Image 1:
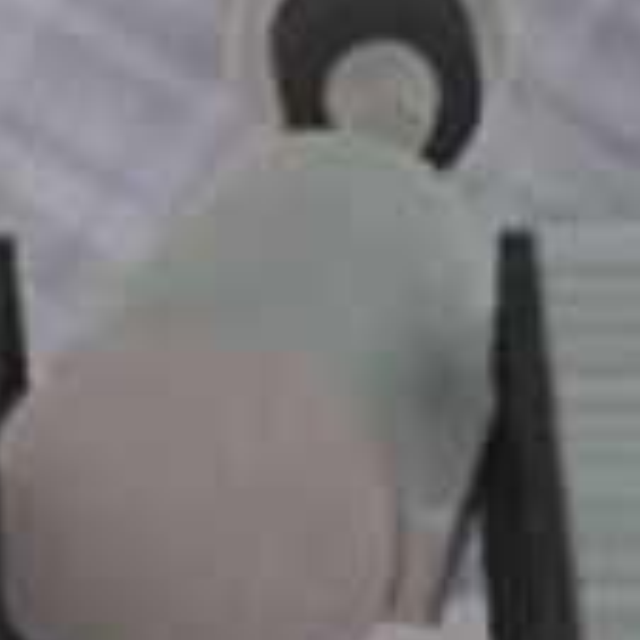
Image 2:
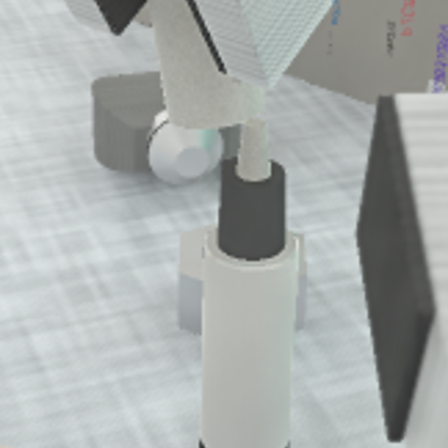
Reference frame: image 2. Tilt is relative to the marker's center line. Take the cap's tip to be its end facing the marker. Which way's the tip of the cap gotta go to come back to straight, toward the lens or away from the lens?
Away
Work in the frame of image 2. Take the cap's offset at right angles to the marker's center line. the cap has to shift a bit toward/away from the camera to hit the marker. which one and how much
away, 4.3 mm
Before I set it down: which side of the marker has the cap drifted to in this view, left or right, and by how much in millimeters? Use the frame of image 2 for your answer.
Left, 7.4 millimeters
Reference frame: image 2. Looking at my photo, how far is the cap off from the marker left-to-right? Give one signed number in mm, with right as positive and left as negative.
-7.4 mm
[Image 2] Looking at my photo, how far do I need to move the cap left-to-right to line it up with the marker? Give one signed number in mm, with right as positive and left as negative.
+7.4 mm
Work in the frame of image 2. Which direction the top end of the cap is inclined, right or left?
It is inclined to the left.
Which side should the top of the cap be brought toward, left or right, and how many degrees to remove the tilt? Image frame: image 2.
Right, 9°
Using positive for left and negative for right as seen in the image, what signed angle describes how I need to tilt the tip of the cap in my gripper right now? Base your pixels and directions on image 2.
9°
